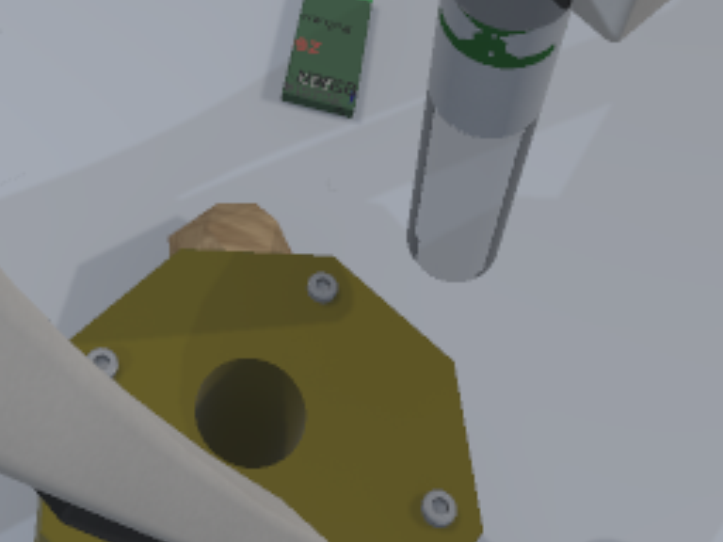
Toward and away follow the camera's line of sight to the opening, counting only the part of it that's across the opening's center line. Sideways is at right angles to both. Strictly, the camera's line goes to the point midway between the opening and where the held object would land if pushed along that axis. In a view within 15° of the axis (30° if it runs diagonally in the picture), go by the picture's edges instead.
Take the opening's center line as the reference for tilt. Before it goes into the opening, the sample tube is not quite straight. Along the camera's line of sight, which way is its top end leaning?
Toward the camera
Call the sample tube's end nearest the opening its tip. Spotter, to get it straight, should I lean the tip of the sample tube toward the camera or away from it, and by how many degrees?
Toward the camera, 15°
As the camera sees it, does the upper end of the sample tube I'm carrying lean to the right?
No
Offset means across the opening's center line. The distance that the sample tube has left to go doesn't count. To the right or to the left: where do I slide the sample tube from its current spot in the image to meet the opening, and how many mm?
To the left, 19 mm
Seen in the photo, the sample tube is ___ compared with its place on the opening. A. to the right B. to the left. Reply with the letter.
A
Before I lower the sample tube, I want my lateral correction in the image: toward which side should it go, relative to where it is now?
The left.
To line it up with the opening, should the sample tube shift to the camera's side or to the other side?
the camera's side
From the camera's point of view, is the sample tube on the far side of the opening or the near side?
The far side
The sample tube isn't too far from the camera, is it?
Yes, it is.
